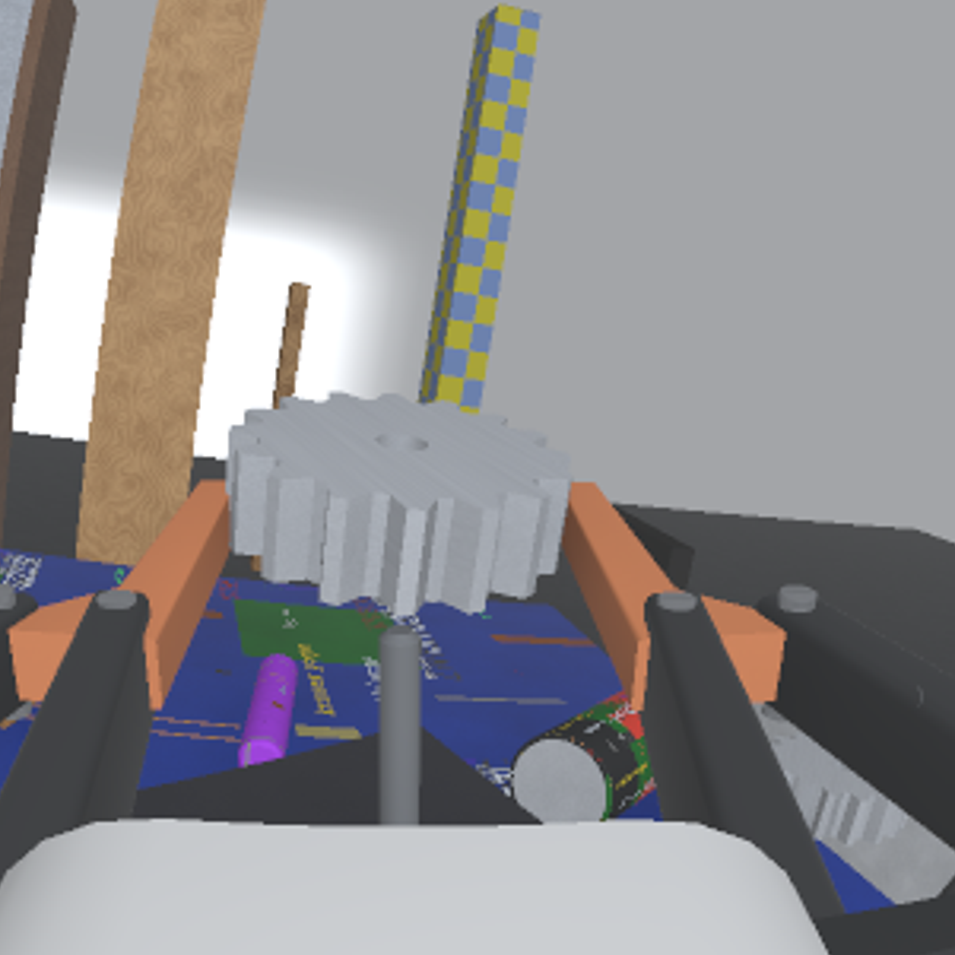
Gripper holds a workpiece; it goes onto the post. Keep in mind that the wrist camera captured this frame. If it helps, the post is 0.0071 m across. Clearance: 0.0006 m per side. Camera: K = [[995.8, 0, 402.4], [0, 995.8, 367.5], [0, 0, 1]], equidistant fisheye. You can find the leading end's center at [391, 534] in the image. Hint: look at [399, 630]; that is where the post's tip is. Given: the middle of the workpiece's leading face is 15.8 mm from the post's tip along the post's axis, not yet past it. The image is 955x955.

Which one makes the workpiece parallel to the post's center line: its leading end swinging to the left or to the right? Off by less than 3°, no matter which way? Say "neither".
right

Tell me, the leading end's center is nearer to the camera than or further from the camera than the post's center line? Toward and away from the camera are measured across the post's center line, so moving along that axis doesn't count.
further

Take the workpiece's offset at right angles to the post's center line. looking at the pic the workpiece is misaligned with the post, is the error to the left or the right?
to the left

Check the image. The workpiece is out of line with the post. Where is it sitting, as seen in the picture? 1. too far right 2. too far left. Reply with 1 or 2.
2

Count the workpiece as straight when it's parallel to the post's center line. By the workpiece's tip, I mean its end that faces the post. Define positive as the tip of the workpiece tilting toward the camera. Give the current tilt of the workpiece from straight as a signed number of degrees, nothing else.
-6

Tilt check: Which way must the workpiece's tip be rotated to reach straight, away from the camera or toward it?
The tip must be rotated 6° toward the camera.
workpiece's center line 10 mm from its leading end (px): [398, 478]
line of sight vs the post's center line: 66°
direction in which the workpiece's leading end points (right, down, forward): [-0.11, 0.96, 0.25]
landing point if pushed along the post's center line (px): [391, 622]
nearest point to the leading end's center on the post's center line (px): [400, 540]
